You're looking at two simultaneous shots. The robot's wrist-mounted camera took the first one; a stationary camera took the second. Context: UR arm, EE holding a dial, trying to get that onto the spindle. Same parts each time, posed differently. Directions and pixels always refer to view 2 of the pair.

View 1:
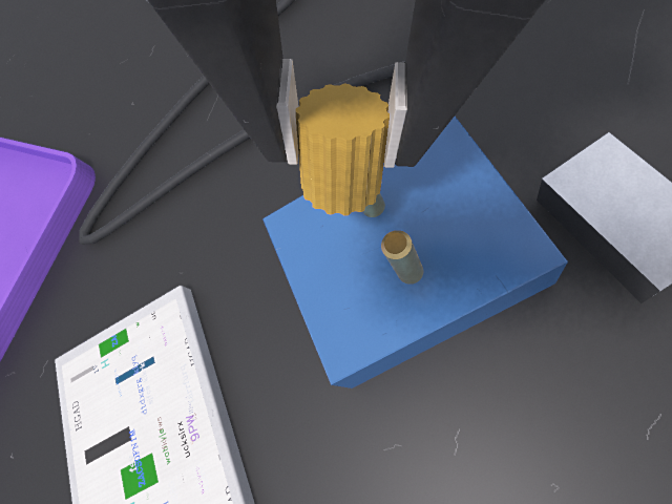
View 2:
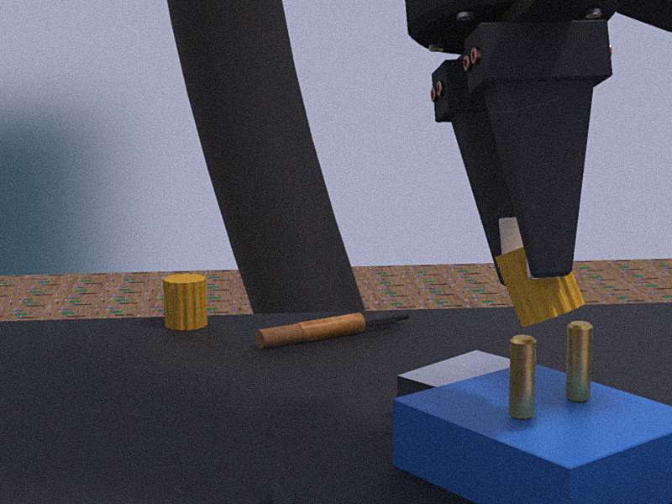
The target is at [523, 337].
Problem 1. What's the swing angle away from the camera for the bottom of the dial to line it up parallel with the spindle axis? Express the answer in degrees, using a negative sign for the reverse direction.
+10

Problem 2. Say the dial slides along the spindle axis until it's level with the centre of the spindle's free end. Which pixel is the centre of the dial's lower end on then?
[552, 336]

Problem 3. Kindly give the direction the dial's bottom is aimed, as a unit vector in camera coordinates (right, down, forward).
[0.36, 0.93, -0.04]

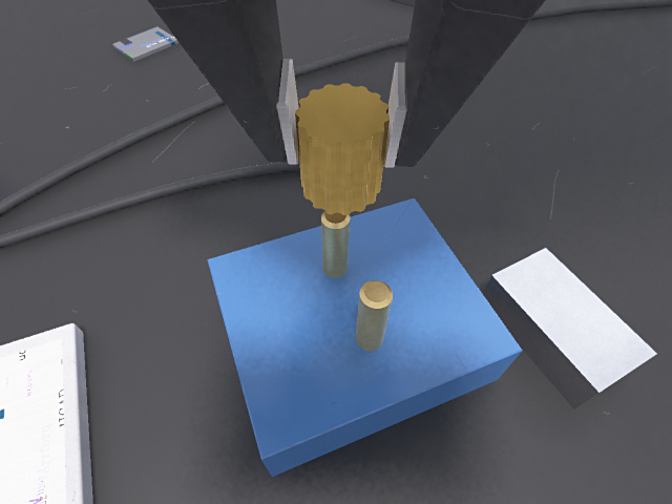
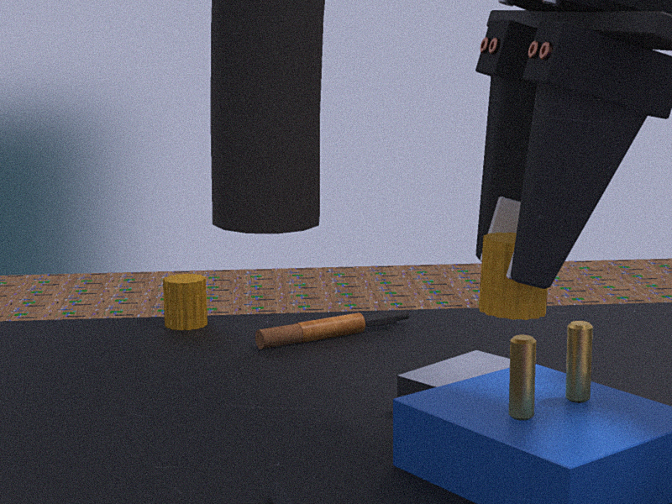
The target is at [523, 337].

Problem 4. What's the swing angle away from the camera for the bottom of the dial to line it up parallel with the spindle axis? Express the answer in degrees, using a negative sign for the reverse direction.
+1

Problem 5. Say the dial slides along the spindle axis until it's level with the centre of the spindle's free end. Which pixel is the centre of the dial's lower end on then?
[511, 337]

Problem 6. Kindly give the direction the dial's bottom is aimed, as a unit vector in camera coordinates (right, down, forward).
[-0.05, 0.98, 0.19]

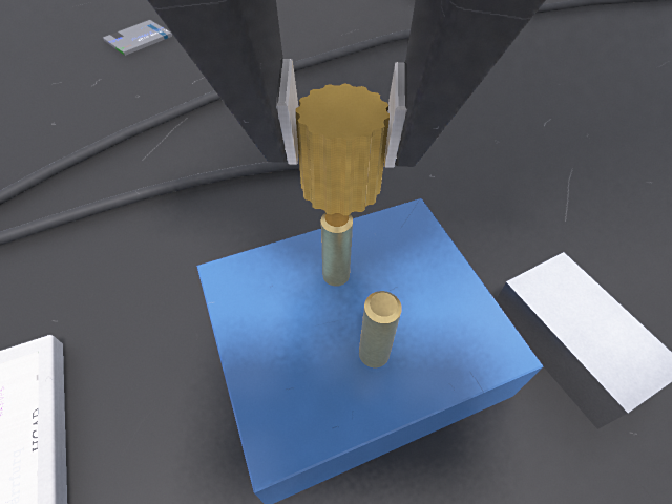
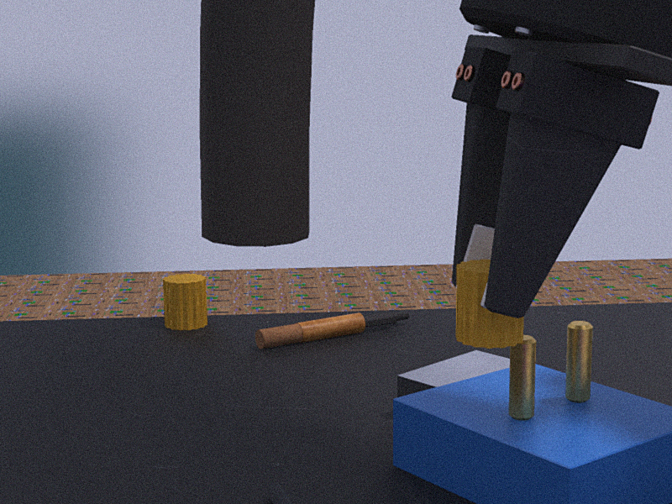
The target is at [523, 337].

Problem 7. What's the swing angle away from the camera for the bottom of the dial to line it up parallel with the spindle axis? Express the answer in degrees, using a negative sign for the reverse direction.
0

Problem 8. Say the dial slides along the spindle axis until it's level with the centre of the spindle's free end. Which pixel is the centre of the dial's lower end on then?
[489, 339]

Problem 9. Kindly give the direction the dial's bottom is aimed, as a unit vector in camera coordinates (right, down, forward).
[0.01, 0.98, 0.21]

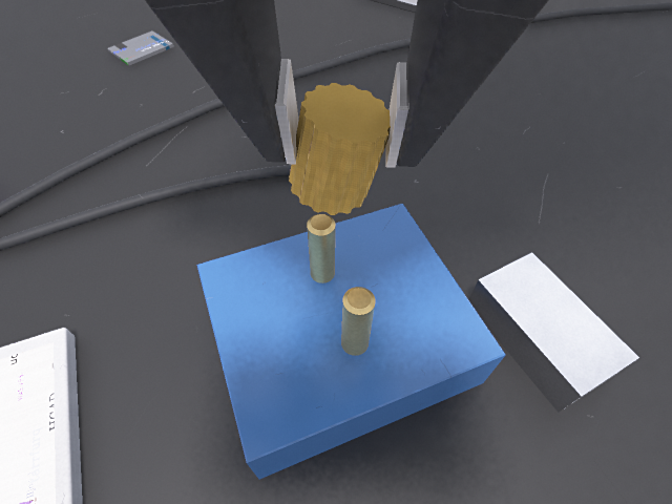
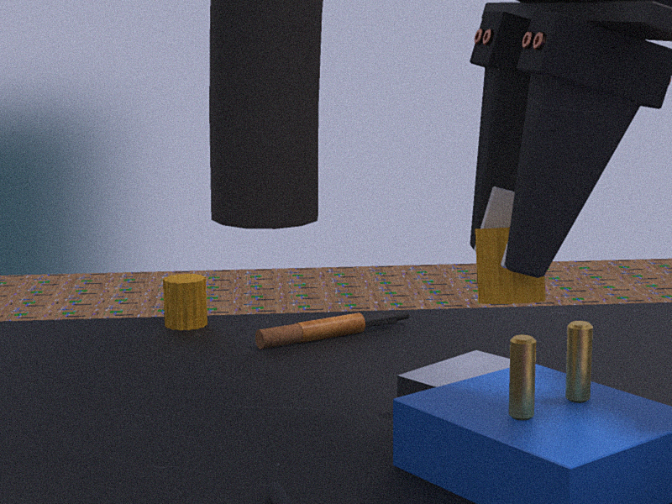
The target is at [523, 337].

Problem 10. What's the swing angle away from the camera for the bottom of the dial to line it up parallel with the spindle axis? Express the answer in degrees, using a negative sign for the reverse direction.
+11

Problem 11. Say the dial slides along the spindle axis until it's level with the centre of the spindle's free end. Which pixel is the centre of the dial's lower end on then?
[511, 336]

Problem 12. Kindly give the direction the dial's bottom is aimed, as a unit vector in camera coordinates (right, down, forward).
[0.04, 1.00, 0.01]

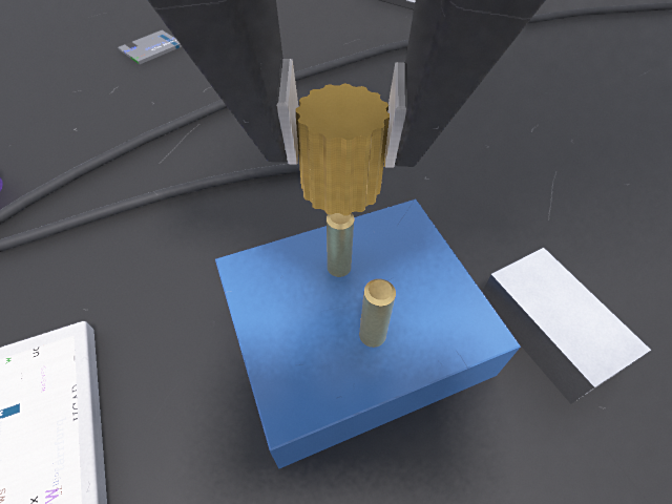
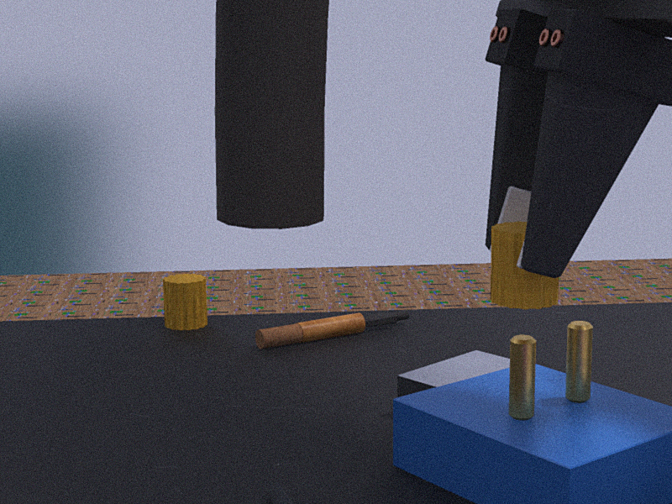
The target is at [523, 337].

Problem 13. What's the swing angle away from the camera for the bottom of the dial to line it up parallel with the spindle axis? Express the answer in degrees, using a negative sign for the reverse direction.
0

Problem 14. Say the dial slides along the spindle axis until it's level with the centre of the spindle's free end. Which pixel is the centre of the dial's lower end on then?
[523, 337]

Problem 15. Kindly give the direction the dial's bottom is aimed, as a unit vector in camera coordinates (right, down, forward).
[0.01, 0.98, 0.21]

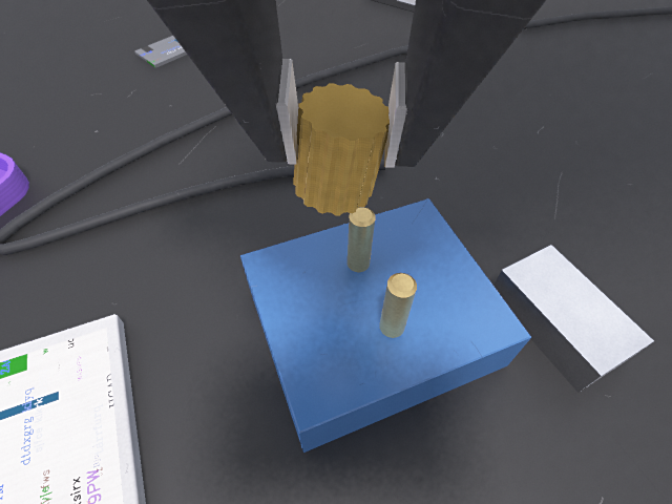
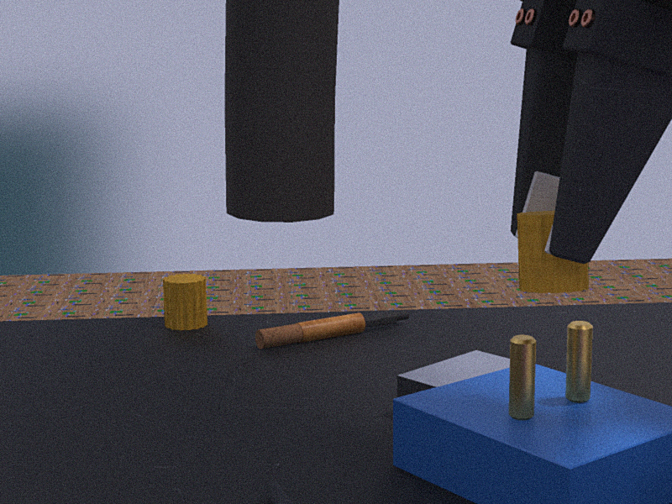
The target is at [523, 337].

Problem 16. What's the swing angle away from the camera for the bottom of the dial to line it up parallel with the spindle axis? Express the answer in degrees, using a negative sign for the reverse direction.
+6

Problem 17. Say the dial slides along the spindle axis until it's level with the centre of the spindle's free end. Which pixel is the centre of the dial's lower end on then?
[552, 343]

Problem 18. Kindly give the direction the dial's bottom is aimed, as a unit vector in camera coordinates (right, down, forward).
[0.04, 1.00, 0.09]
